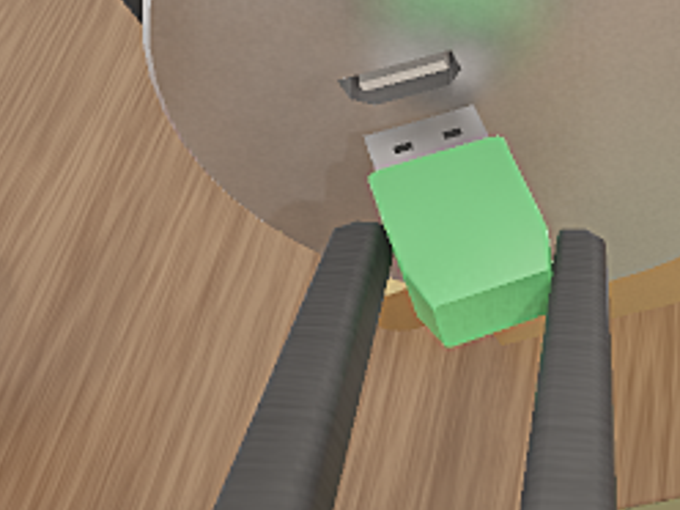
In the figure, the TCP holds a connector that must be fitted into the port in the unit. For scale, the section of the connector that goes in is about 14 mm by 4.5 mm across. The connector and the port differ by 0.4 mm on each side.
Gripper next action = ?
Swing the connector's tail end 15.5° left and 6.9° to the far side, pivoting on its tip. Roll it 13.3° counterclockwise, as seen from its tail end. Move the connector 3 mm left and 5 mm to the near side. Then slide it straight in.

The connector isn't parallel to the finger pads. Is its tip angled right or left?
left
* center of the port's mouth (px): [403, 80]
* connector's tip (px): [422, 132]
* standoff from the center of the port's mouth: 4 mm
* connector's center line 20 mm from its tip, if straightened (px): [419, 256]
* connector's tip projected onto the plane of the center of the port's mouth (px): [422, 113]
